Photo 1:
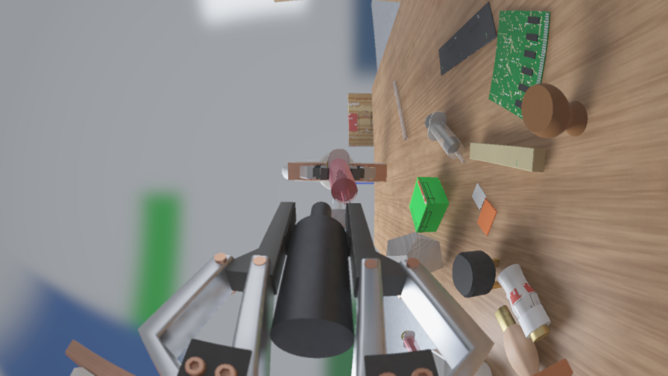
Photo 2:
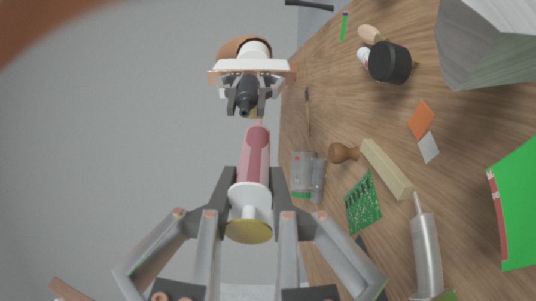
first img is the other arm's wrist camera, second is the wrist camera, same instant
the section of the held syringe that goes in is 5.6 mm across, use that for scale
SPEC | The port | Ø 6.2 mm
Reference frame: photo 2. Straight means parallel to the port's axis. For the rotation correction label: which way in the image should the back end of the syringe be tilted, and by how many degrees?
Right, 2°
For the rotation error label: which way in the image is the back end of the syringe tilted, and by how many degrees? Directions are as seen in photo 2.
Left, 2°
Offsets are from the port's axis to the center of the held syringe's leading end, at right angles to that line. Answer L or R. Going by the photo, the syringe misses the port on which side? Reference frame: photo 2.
R
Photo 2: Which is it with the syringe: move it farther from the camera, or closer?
Move it farther from the camera, 10.0 mm.
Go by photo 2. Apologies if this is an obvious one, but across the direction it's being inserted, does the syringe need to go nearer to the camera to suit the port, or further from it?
further
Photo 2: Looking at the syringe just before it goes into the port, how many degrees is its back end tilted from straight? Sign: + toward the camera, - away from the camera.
+6°
